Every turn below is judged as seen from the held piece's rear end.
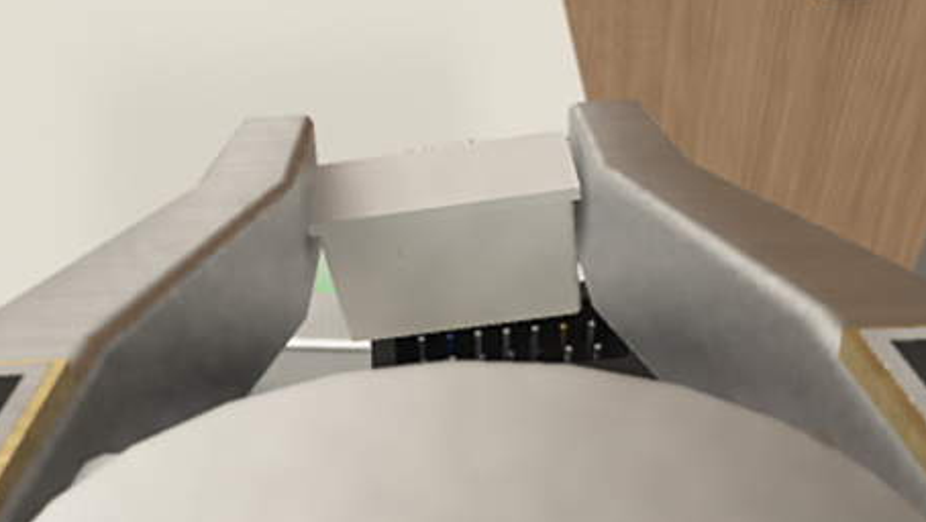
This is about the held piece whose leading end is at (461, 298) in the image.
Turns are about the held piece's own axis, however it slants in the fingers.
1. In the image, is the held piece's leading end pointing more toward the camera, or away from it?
away
